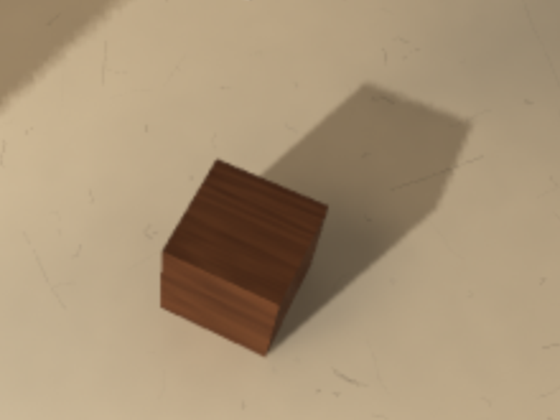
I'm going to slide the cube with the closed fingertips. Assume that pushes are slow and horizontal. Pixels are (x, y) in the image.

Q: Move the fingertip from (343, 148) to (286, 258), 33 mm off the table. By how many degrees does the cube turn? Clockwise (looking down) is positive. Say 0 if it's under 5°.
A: 34
